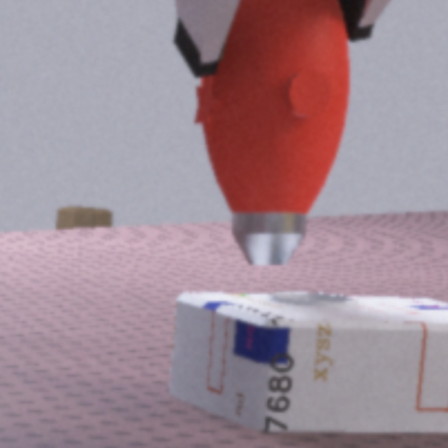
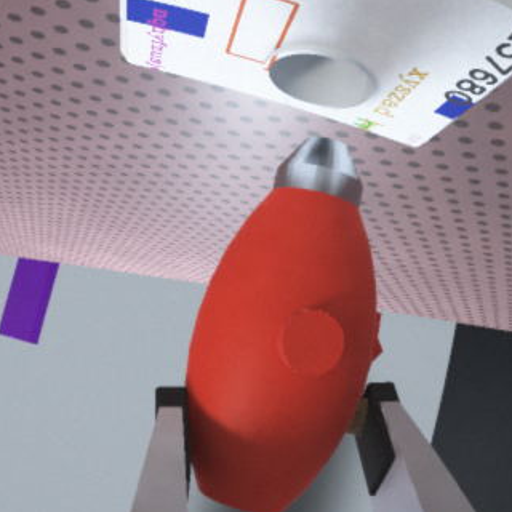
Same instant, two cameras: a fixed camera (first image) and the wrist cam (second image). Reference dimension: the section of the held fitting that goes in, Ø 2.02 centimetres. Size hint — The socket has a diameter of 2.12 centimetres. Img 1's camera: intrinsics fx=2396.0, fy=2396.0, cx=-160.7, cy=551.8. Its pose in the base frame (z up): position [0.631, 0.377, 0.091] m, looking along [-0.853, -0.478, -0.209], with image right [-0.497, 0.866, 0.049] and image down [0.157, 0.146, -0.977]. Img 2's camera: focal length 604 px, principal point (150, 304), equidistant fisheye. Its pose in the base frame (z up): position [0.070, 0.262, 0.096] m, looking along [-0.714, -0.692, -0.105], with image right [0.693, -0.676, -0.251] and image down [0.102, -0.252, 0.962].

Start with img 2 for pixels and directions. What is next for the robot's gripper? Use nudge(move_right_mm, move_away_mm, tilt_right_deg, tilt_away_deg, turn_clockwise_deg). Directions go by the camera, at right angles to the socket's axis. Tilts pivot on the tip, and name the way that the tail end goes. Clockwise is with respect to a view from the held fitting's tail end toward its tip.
nudge(-4.5, -16.2, 1, -5, 0)
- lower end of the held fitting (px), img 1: (267, 265)
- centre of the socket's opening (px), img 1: (314, 296)
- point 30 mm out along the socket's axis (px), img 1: (325, 184)
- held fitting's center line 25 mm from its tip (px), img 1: (271, 172)
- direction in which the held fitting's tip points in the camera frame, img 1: [-0.02, 0.99, 0.13]
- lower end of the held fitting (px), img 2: (326, 145)
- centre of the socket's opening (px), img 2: (317, 81)
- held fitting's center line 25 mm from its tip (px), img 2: (305, 249)
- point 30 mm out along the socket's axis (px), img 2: (291, 213)
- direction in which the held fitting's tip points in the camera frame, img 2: [0.24, -0.97, 0.02]
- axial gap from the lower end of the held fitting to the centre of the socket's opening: 6.8 mm
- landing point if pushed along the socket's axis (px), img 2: (331, 119)
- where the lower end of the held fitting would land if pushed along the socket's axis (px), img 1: (265, 290)
